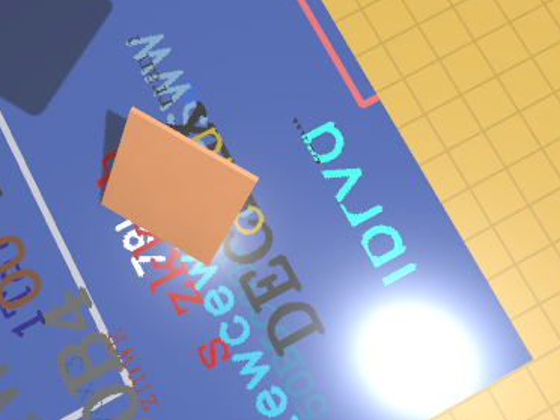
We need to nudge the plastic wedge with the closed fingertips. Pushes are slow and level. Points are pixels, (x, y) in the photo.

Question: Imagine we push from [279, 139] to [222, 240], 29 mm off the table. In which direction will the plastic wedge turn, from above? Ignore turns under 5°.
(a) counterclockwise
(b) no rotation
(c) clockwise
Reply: c
